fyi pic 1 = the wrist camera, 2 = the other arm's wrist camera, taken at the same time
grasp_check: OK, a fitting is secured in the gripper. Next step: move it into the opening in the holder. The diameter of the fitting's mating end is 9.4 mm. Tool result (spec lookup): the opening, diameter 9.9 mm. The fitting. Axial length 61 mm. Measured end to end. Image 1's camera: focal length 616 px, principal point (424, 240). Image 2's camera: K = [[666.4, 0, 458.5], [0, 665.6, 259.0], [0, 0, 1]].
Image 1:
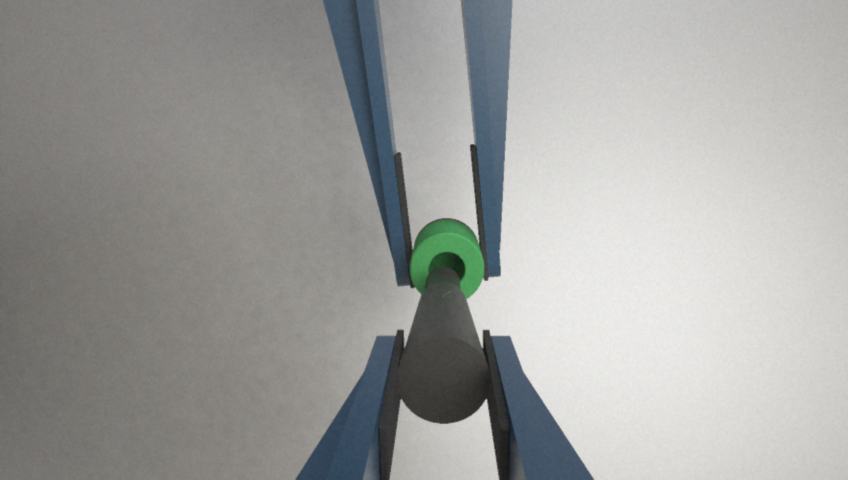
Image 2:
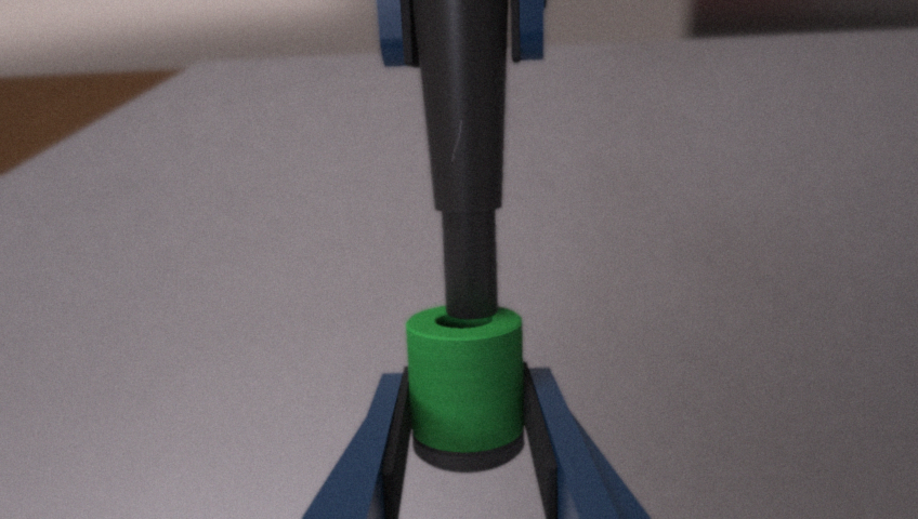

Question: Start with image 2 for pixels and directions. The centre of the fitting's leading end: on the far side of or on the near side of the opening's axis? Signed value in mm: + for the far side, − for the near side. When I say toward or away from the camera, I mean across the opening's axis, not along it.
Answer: 3.6
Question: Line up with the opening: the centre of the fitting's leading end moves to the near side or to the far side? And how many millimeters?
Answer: near side, 3.6 mm
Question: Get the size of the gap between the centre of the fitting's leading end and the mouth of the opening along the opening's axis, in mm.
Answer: 0.2 mm
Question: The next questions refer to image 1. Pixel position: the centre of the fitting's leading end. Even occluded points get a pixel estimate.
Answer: (442, 283)
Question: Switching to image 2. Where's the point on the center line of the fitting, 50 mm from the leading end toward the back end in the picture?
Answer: (461, 16)
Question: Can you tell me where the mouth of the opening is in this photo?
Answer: (463, 319)
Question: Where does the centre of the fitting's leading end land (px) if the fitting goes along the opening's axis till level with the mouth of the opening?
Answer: (472, 312)
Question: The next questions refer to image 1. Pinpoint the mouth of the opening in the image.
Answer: (447, 269)
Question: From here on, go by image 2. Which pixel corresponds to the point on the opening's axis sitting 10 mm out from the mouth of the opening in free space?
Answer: (461, 262)
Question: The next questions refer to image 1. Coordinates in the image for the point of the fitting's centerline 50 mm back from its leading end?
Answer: (443, 356)
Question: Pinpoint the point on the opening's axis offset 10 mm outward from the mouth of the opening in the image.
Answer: (447, 279)
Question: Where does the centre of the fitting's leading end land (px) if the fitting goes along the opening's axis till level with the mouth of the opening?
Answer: (442, 283)
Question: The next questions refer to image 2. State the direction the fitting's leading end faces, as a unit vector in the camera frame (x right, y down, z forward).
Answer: [0.04, 0.98, 0.21]
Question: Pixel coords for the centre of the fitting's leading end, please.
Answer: (472, 311)
